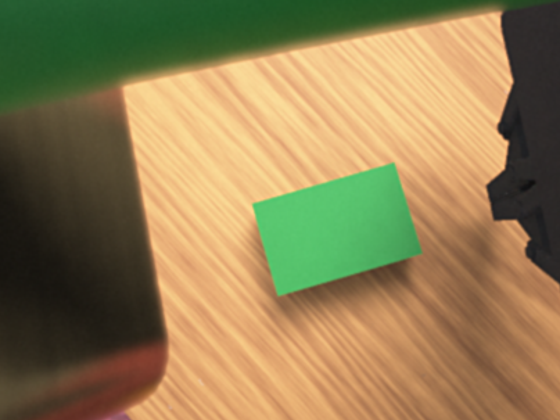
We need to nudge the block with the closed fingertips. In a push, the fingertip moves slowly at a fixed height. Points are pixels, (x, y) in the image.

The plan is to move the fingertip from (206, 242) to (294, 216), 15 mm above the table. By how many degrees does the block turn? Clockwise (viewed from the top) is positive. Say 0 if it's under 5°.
7
